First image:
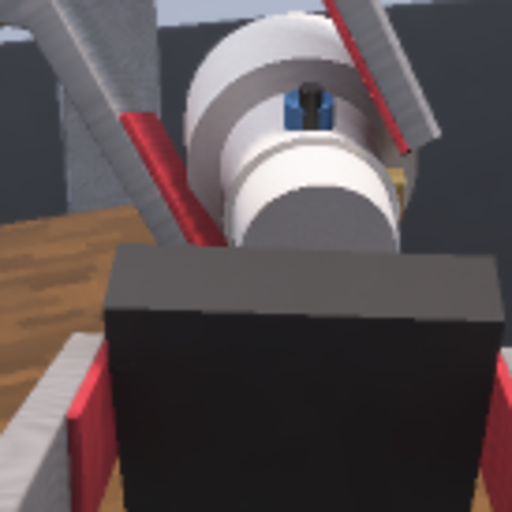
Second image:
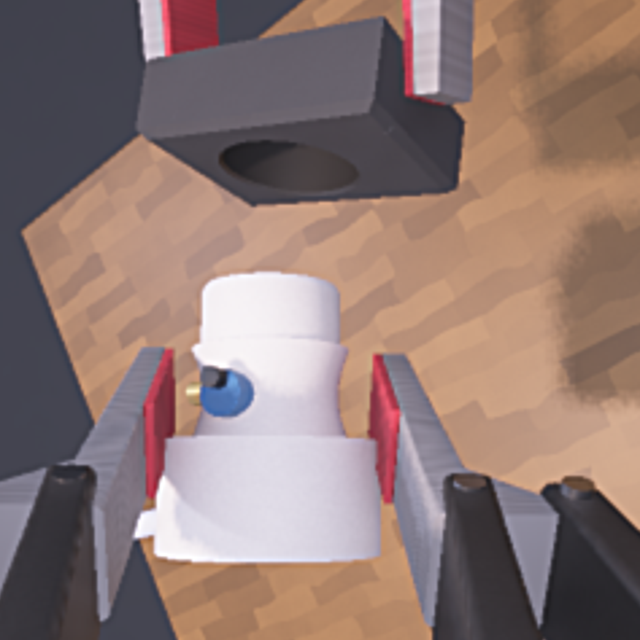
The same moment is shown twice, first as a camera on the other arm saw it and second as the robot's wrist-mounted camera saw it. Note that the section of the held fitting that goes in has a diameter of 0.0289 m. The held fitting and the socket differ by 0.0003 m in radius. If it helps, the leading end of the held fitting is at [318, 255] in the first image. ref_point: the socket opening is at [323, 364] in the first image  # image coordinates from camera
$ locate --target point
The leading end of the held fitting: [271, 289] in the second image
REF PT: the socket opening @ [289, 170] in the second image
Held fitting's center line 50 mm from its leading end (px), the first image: [295, 130]
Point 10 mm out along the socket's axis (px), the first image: [323, 326]
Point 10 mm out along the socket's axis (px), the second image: [283, 214]
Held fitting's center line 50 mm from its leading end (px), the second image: [269, 529]
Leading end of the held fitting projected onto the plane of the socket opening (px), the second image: [288, 166]
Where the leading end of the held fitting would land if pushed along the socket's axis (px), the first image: [316, 353]
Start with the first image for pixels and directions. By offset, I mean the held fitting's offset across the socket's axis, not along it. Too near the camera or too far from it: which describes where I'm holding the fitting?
Too near the camera.
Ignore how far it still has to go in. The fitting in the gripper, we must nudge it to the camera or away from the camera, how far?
Away from the camera, 2 mm.
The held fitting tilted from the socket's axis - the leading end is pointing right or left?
Right
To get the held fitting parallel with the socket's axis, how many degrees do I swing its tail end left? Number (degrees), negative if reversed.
-6
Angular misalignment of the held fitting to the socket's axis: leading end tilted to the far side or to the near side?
Near side
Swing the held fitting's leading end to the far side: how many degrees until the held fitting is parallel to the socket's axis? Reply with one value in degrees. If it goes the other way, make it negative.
4
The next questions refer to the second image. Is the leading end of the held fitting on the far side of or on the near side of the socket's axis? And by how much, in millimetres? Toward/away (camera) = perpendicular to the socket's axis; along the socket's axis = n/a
Near side, 2 mm
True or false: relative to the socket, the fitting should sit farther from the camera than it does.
True
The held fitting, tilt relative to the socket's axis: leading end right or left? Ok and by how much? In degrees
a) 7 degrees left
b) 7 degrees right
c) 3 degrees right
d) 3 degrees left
a
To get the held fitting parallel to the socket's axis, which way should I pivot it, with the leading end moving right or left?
Right
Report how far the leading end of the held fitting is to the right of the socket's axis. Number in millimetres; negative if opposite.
0
